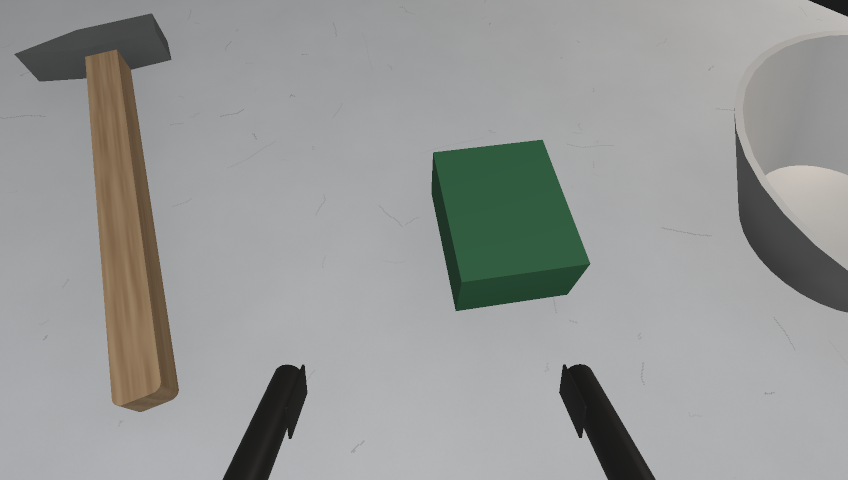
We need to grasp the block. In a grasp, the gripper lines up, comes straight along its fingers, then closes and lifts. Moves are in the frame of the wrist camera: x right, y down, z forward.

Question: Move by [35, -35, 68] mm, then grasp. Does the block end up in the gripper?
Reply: Yes

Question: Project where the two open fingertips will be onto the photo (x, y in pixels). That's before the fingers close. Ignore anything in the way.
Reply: [433, 244] and [594, 244]

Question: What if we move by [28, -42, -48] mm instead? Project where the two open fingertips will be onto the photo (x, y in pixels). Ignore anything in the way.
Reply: [402, 203] and [834, 204]

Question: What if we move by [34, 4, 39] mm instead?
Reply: [433, 355] and [623, 355]

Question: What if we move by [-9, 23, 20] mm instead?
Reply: [293, 431] and [511, 431]
